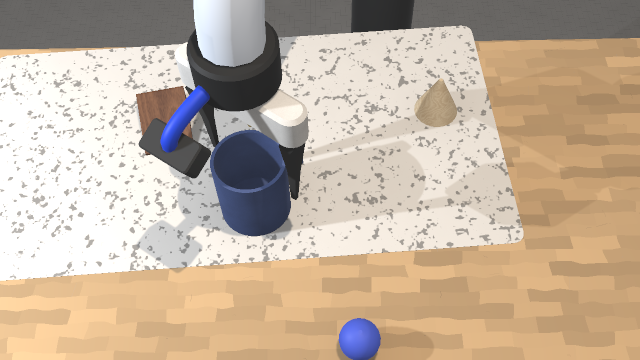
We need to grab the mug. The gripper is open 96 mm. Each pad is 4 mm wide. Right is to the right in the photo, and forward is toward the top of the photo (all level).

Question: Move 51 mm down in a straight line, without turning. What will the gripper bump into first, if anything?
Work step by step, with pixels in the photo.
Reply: Path of the gripper's tip: (254, 171) to (259, 198)
Height above the table: 56 mm to 6 mm
Nothing is in the way.
Answer: Nothing
